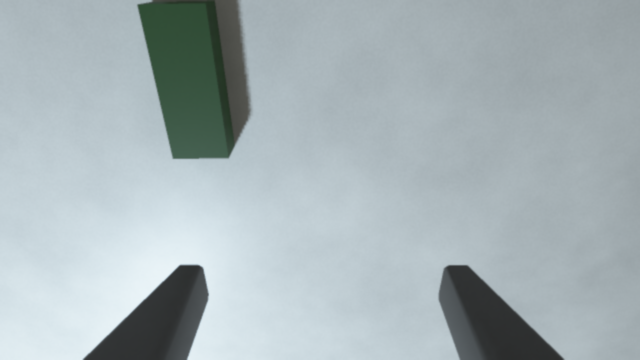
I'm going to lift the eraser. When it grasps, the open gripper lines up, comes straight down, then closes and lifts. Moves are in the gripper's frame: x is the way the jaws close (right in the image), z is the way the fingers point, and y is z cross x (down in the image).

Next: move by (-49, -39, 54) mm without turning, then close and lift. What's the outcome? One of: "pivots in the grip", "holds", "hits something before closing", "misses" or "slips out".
misses

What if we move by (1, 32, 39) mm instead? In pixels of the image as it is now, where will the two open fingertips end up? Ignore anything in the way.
(247, 269) and (404, 270)

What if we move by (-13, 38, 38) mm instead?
(213, 282) and (368, 282)

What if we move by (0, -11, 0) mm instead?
(200, 250) and (447, 251)

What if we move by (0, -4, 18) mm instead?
(218, 229) and (425, 229)

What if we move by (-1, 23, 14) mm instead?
(223, 301) and (415, 302)

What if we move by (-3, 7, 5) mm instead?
(206, 285) and (423, 285)

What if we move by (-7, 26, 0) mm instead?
(197, 342) and (405, 343)

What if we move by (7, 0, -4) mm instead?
(226, 293) and (470, 293)
